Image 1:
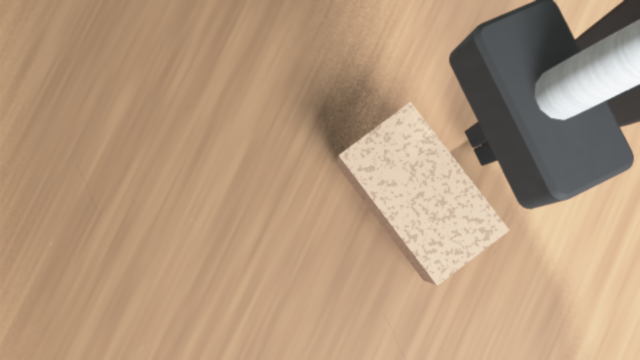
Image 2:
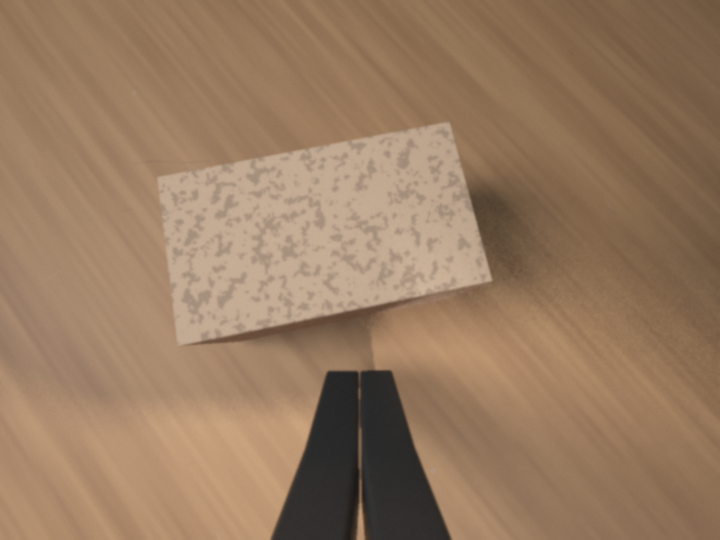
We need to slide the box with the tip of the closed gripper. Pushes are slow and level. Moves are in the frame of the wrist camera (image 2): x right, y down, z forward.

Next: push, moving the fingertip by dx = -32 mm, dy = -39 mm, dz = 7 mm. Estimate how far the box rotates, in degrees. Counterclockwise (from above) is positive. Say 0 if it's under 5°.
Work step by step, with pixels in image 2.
The push goes from (359, 394) to (247, 248).
In image 2, it goes mostly up.
The center of mass is at (328, 248). Projected to the push's height, it's at (330, 254).
The push's line passes left of the center of mass.
Pushing up, left of the center of mass, turns it clockwise.
Answer: -41

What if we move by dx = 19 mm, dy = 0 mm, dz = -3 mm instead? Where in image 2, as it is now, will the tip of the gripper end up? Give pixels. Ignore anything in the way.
(430, 398)

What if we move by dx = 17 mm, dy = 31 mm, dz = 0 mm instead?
(424, 509)

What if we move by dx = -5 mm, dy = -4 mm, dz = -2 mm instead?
(339, 381)

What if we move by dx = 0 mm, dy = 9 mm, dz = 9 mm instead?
(359, 414)

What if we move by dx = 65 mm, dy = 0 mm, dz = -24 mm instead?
(683, 435)

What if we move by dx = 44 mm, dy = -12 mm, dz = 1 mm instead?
(521, 350)
